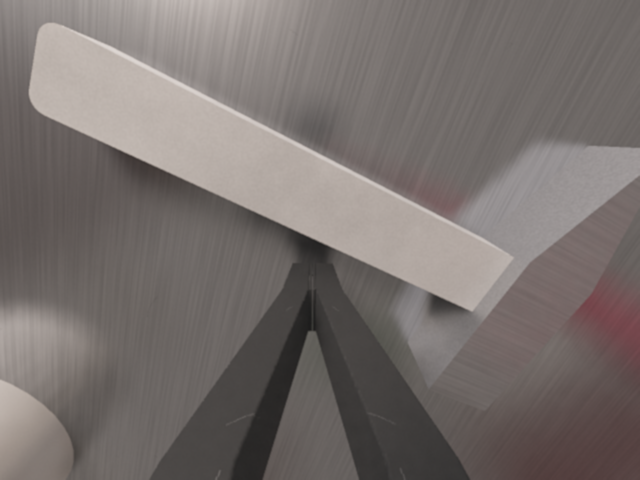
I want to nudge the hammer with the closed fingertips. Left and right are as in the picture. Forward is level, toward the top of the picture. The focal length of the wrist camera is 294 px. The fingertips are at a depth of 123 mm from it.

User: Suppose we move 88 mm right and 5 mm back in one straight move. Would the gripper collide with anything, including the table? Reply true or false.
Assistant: true

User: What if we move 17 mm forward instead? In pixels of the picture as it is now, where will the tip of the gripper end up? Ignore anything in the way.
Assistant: [312, 243]
